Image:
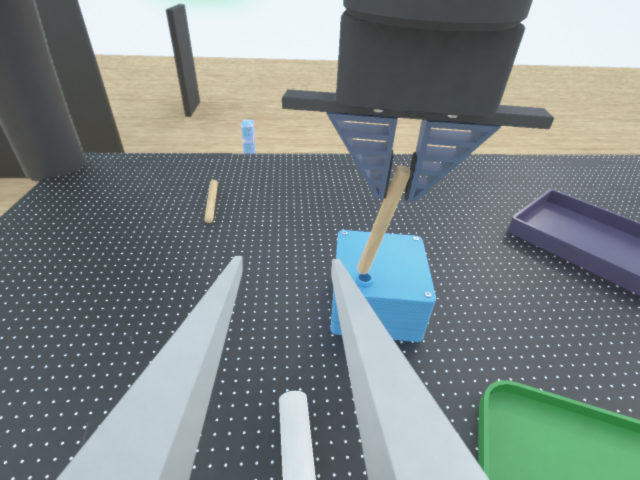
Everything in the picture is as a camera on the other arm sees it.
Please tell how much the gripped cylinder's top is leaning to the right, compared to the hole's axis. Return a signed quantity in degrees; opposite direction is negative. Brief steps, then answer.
Tip at [361, 272]
50 mm back along its center line: [386, 213]
If it were straight, that would be at [370, 210]
The difference has a component of 15.7 px to the right
At about 1.69 px/mm, that's 15.7 / 1.69 = 9.3 mm
Its top leans asin(9.3 / 50) = 11° that way, so its tip points to the left
=> 11

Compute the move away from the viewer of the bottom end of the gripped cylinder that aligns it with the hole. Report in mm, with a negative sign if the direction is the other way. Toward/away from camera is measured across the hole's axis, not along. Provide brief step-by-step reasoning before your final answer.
Tip at [361, 272], hole at [364, 277]
Gap along the axis ≈ 3.0 mm
Pushed straight in, it lands at [361, 275]
Its miss has a component of 1.1 px away from the viewer
Scale that way ≈ 0.98 px/mm
Offset = 1.1 / 0.98 = 1.1 mm
=> -1.1

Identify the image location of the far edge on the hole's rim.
[365, 272]

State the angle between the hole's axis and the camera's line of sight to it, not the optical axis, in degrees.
48
